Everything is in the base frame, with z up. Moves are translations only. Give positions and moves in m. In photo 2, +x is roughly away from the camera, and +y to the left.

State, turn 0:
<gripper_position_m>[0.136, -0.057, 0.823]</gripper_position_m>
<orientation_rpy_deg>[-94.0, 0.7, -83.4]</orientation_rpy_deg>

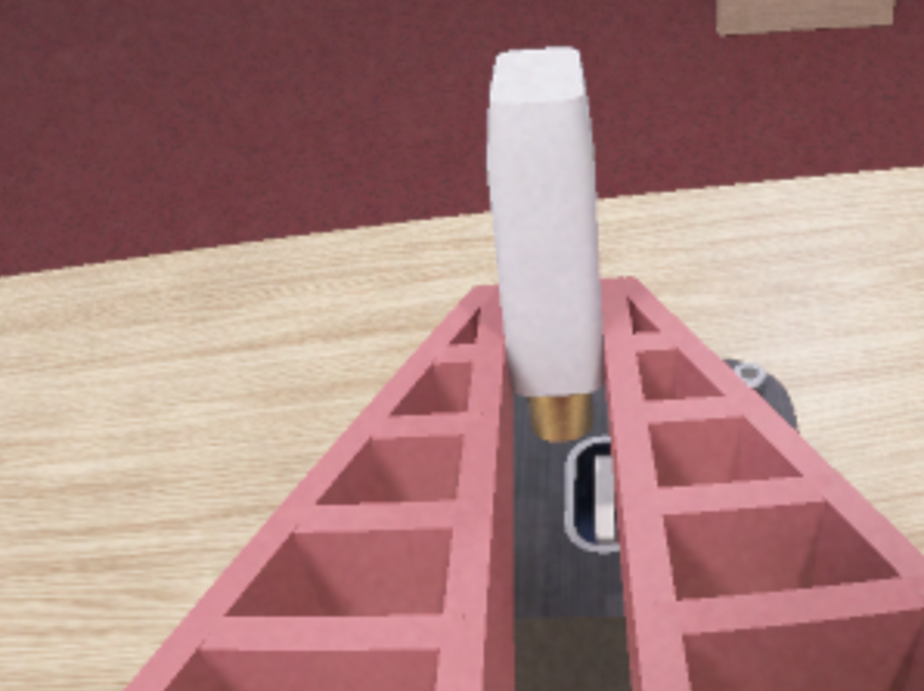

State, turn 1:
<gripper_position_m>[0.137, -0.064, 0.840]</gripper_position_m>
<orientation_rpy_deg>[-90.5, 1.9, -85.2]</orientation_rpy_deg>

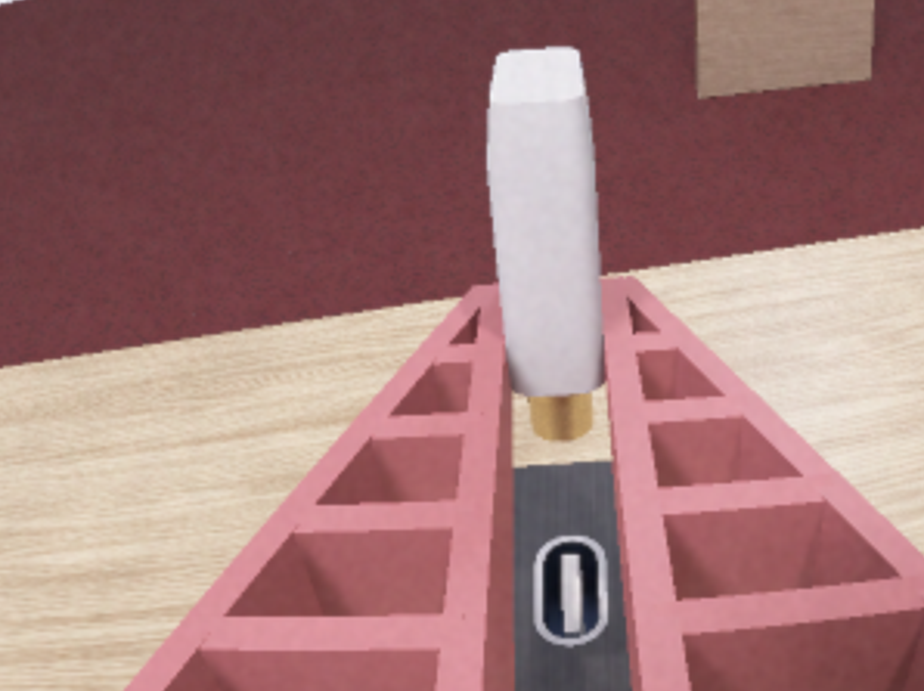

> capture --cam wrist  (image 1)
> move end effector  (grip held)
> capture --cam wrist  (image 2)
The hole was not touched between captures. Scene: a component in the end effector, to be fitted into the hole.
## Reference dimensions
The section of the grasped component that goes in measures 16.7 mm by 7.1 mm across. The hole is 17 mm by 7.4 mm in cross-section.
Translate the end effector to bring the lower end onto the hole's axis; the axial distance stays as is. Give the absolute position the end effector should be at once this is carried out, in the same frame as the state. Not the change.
[0.133, -0.063, 0.840]
